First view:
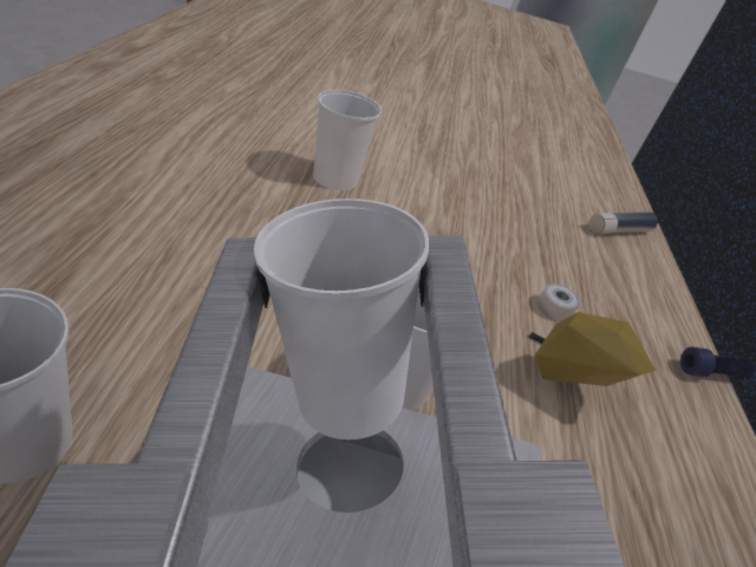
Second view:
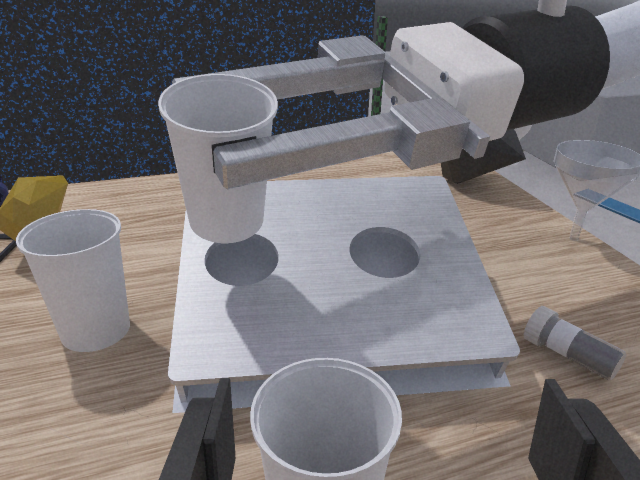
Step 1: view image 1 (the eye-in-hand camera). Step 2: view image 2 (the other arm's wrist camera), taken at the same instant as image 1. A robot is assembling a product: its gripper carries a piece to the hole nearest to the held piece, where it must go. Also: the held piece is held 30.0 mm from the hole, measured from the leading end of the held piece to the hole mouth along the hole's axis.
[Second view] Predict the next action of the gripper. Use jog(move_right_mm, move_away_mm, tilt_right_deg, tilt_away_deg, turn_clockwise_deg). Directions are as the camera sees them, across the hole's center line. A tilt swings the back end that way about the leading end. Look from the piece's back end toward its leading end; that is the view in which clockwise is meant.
jog(5.7, 0.1, -2, -1, 0)
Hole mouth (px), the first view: [350, 463]
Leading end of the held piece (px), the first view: [351, 396]
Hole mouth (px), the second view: [241, 257]
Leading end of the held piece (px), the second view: [226, 217]
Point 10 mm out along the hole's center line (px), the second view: [240, 244]
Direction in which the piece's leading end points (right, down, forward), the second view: [-0.08, 0.71, 0.70]
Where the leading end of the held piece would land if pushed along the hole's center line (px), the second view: [231, 259]
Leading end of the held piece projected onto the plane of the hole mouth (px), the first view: [354, 451]
